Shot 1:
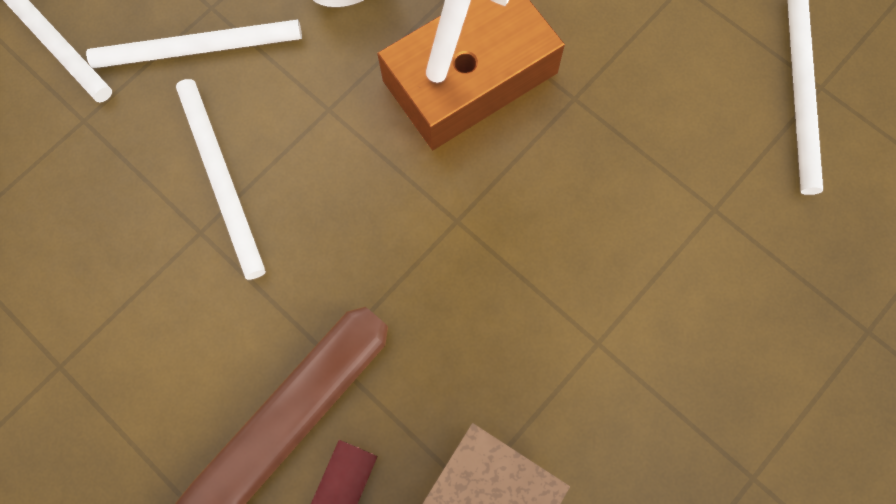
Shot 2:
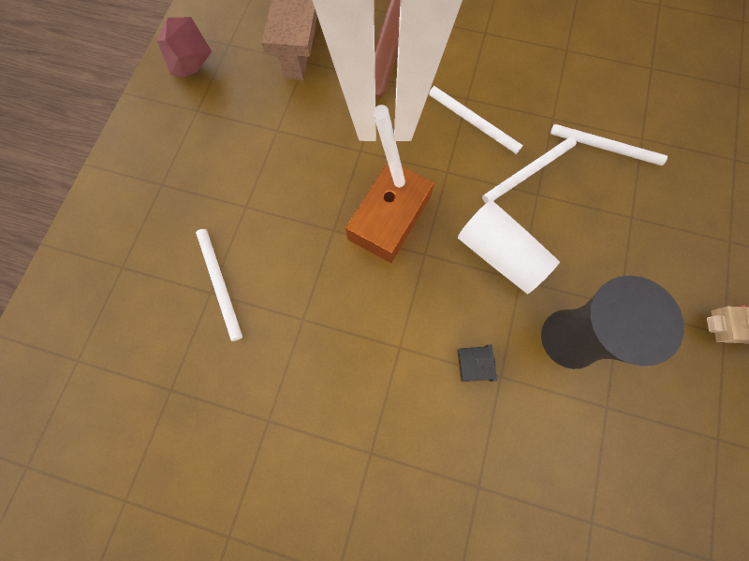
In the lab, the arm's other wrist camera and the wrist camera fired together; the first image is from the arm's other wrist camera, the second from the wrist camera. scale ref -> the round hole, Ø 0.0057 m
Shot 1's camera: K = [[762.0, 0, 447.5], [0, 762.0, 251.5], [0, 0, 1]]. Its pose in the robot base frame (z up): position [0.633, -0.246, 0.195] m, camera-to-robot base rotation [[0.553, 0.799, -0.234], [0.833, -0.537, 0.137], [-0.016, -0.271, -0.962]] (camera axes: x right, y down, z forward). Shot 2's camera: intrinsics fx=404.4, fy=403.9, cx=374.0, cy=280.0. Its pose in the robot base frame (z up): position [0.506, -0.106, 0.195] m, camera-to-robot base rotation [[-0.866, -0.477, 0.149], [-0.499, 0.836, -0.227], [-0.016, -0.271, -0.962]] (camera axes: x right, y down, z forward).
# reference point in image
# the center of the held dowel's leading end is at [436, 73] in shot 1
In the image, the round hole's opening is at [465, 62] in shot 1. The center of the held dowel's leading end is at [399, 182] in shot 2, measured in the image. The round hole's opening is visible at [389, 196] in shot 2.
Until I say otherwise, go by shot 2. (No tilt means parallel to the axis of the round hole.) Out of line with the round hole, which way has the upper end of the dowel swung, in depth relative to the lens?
Toward the lens

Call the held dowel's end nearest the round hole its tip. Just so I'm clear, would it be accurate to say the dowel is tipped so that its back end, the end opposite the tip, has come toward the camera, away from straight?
Yes

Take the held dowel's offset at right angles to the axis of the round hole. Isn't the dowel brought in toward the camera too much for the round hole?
No

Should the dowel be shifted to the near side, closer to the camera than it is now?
Yes
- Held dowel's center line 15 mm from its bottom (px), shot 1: [445, 41]
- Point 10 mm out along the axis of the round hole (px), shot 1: [465, 41]
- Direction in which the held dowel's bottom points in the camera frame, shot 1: [-0.17, 0.29, 0.94]
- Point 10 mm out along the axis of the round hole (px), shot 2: [389, 186]
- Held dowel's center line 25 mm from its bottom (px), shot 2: [393, 158]
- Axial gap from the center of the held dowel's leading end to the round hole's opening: 1.5 mm
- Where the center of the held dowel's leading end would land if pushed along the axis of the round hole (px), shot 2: [399, 183]
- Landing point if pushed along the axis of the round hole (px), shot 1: [436, 75]

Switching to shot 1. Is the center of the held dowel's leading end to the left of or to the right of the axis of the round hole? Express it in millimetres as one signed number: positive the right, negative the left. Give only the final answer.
-7.6

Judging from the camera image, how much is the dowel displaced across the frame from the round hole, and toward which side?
7.6 mm toward the left
